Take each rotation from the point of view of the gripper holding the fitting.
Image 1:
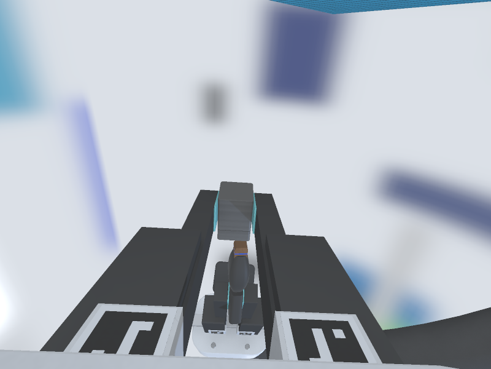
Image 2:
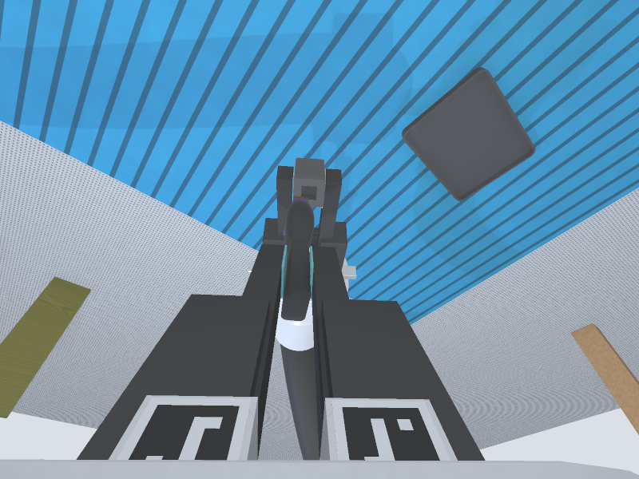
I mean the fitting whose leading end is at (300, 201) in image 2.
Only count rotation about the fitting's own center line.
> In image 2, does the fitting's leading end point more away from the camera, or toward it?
Away
